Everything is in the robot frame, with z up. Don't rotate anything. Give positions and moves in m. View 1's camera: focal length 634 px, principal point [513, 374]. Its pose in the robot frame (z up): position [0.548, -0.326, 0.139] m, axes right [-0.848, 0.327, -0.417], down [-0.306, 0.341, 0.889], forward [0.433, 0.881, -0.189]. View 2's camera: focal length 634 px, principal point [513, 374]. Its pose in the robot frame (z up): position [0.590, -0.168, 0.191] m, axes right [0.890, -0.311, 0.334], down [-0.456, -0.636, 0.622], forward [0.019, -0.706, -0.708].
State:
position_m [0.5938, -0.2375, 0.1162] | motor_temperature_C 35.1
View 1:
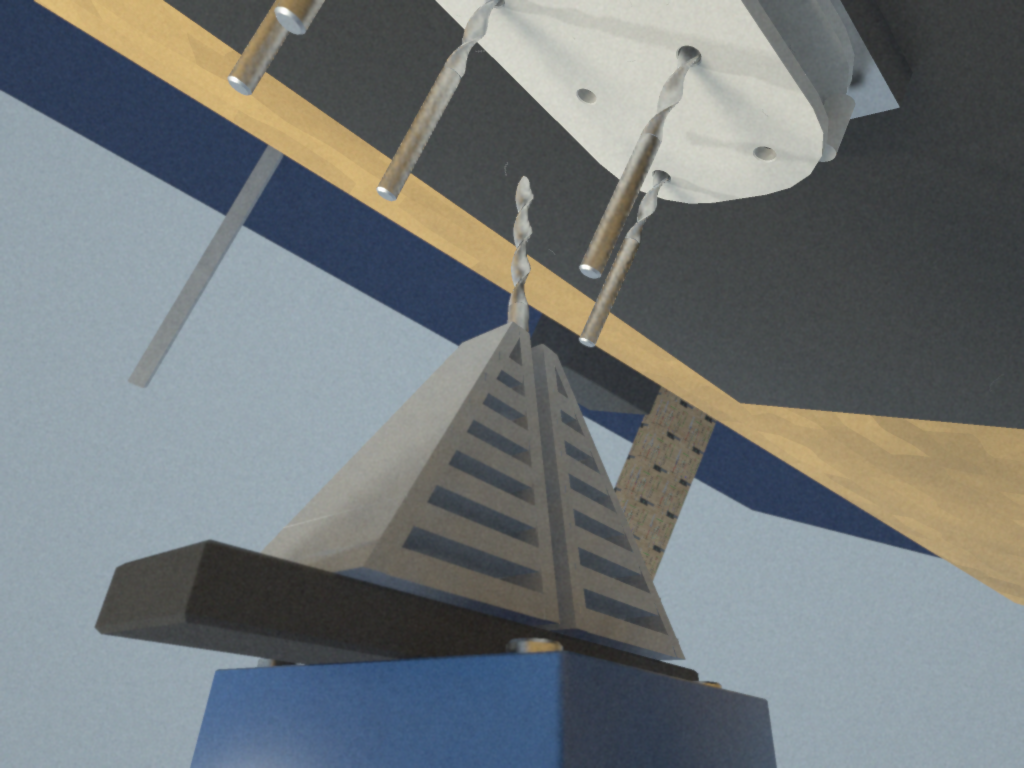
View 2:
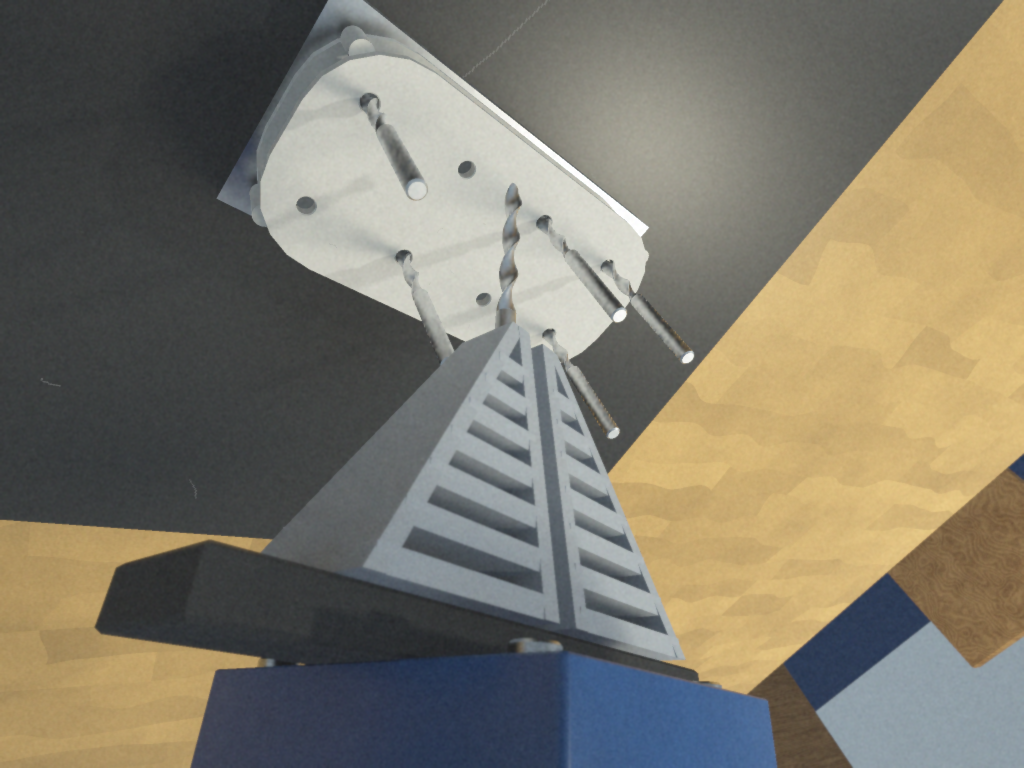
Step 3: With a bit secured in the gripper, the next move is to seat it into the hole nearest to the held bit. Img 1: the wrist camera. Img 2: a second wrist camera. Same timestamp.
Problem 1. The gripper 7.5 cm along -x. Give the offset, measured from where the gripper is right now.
[-0.0750, 0.0000, 0.0000]
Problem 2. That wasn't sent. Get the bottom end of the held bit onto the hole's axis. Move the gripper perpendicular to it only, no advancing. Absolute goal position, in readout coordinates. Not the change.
[0.5889, -0.2394, 0.1162]
